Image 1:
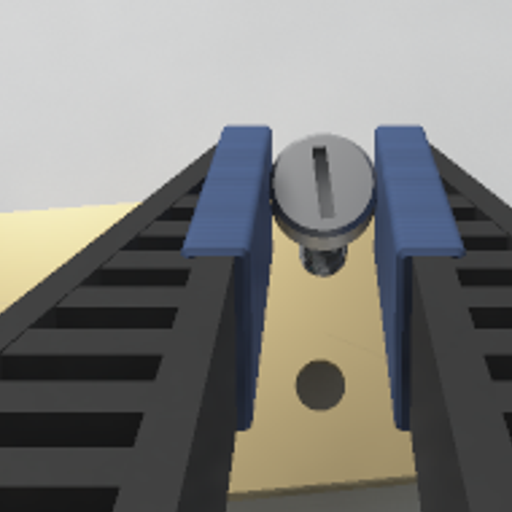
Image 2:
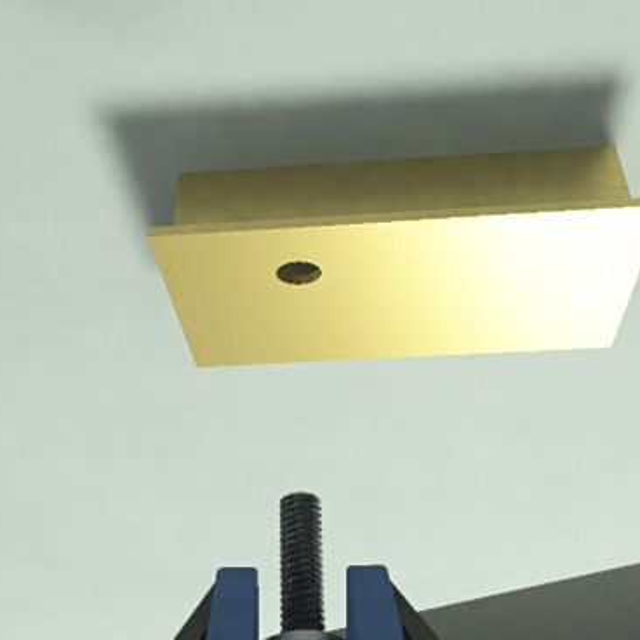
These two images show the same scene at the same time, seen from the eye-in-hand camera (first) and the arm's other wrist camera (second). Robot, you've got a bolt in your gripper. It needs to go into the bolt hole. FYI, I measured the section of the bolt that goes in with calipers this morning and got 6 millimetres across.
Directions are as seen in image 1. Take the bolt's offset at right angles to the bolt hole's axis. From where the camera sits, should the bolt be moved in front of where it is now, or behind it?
in front
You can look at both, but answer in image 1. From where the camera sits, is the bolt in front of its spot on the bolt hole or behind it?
behind
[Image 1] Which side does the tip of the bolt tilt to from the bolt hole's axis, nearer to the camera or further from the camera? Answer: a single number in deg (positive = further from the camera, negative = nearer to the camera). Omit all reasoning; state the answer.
7.5
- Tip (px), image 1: (323, 254)
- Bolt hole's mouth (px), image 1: (320, 384)
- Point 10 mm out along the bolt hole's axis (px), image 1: (320, 359)
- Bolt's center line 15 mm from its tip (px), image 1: (323, 210)
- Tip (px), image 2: (300, 500)
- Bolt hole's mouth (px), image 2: (298, 273)
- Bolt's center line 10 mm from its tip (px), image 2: (301, 574)
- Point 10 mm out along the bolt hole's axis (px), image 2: (299, 330)
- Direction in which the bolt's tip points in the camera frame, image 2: [-0.02, -0.67, 0.74]
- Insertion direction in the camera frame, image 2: [-0.01, -0.77, 0.64]
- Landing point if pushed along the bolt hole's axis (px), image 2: (296, 286)
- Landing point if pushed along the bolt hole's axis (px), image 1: (322, 356)
